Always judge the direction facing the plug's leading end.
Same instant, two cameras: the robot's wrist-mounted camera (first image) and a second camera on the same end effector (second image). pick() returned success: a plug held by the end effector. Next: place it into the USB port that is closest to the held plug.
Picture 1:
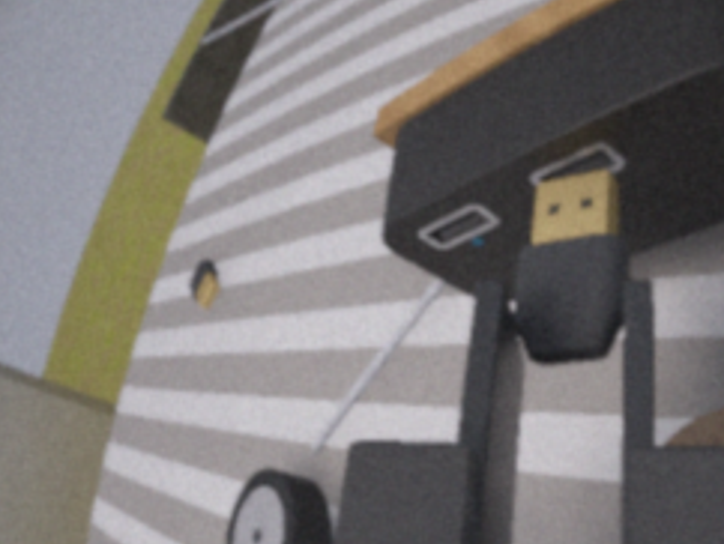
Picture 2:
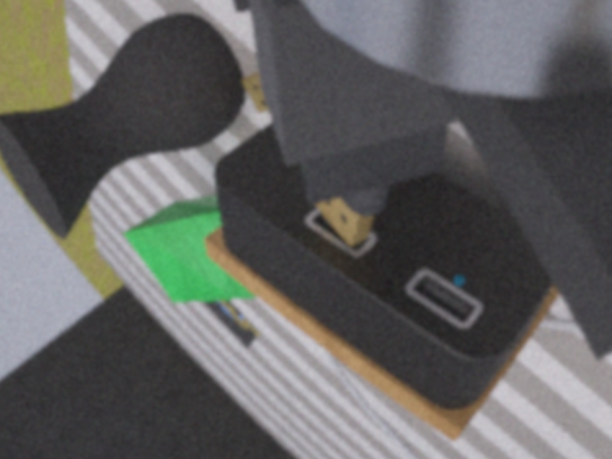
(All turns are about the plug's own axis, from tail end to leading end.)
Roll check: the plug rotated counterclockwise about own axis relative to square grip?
no

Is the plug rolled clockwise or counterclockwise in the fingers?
clockwise
